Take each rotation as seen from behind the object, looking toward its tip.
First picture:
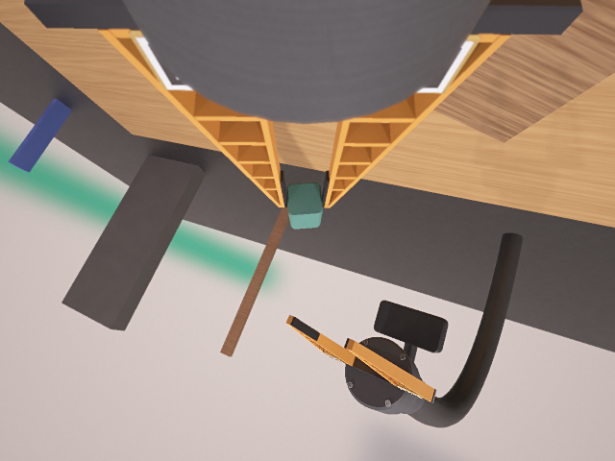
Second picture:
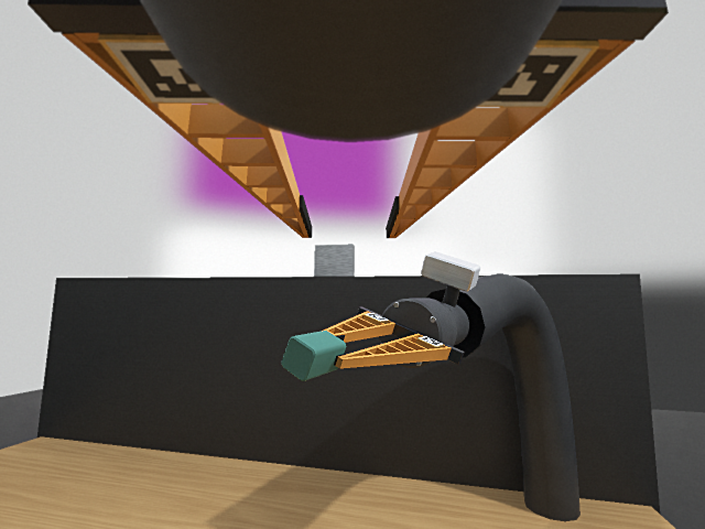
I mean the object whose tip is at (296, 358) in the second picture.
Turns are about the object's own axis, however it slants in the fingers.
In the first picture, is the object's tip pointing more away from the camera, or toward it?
away
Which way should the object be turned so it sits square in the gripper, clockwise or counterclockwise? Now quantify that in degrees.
clockwise, 4.8 degrees
